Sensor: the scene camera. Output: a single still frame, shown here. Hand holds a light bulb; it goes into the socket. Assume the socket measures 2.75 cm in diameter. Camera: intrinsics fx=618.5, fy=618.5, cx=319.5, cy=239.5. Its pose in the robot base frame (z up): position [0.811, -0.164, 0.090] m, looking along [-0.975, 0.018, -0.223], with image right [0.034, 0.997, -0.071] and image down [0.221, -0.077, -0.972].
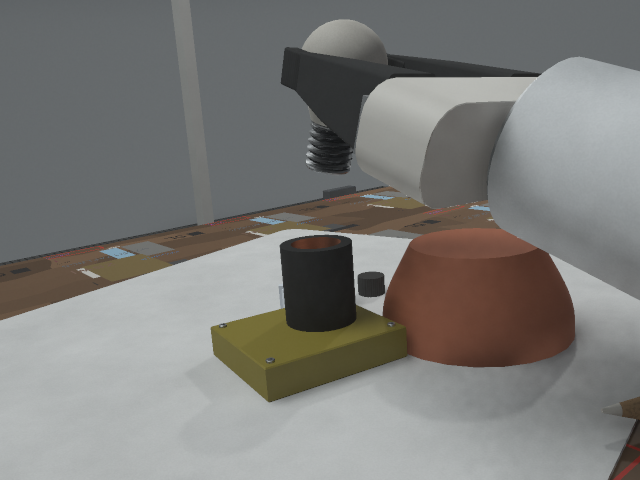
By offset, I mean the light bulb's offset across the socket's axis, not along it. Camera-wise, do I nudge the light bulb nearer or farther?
nearer

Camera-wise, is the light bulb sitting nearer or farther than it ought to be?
farther

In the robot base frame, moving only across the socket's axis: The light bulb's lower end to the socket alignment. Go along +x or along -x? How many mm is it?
Hard to tell from this view: somewhere between 7.0 mm +x and 18.0 mm +x. A closer look or another angle would help.

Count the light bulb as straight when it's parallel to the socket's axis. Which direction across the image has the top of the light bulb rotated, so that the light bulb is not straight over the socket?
Right

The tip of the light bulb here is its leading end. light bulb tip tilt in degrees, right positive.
-12

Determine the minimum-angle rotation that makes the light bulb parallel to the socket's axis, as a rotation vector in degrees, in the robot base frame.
[12, -13, 0]

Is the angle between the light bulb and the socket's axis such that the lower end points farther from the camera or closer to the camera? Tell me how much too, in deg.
13 degrees farther

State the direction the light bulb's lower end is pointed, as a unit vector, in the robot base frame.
[-0.23, -0.20, -0.95]
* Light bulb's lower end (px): (327, 167)
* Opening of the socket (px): (315, 242)
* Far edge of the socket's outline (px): (315, 237)
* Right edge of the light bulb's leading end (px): (348, 170)
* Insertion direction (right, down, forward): [0.07, 0.97, 0.22]
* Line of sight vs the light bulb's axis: 71 degrees
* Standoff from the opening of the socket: 39.0 mm
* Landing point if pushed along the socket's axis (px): (332, 236)
